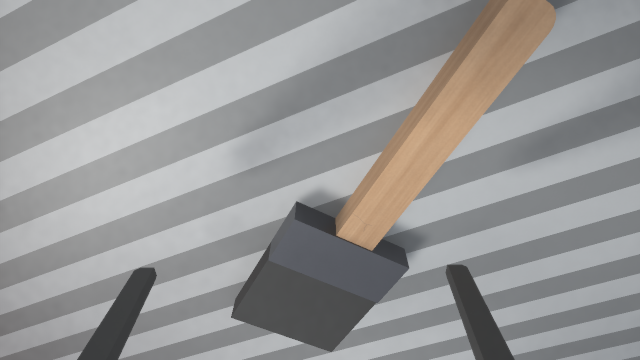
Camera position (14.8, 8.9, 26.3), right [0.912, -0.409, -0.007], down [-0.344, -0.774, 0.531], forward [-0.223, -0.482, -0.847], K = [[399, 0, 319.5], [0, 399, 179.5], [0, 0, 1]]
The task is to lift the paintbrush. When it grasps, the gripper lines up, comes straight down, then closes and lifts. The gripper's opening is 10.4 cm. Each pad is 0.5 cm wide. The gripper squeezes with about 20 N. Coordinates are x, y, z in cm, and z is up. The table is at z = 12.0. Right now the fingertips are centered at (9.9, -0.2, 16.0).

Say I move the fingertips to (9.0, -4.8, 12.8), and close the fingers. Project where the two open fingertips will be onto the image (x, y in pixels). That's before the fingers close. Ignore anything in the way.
(222, 292) and (436, 290)

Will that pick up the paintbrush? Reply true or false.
true
